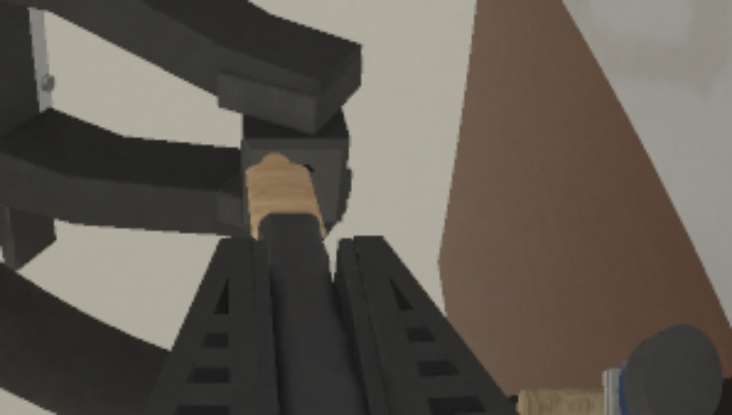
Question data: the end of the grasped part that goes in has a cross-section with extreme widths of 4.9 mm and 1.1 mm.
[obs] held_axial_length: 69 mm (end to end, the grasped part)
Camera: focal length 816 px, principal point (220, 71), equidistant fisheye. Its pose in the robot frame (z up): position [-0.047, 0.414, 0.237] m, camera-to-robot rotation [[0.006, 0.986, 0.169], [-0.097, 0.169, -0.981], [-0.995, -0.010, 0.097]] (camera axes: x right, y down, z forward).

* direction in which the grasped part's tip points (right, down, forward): [-0.01, -0.28, 0.96]

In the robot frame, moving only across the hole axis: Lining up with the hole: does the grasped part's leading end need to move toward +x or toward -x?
+x
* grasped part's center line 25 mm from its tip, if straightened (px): (284, 253)
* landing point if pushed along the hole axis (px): (270, 125)
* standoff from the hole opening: 9 mm

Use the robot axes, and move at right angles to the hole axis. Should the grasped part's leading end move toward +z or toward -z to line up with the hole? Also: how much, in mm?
5 mm -z

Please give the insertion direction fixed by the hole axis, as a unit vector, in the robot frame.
[-0.29, -0.95, 0.09]

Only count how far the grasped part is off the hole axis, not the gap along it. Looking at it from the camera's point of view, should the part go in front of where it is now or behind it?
behind

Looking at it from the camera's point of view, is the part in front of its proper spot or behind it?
front

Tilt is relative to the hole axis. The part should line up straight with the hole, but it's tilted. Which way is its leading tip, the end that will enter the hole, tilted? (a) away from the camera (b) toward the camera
a

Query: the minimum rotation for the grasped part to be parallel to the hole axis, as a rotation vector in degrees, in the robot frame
[1, -1, -10]

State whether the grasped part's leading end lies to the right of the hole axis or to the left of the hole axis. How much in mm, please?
4 mm left
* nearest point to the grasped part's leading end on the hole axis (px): (303, 198)
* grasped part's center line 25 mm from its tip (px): (287, 224)

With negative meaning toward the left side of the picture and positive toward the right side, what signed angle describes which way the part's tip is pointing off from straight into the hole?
-2°

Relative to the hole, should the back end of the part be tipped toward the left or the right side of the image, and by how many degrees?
Toward the left side, 2 degrees
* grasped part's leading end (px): (274, 154)
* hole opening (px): (298, 168)
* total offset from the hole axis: 10 mm
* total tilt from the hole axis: 10°
